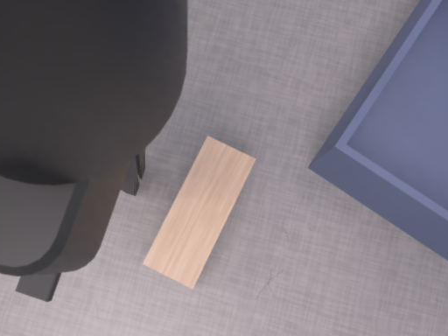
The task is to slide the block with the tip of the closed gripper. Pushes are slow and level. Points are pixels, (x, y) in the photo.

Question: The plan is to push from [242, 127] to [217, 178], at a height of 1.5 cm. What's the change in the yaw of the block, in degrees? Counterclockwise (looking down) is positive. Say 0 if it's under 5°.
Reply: 0
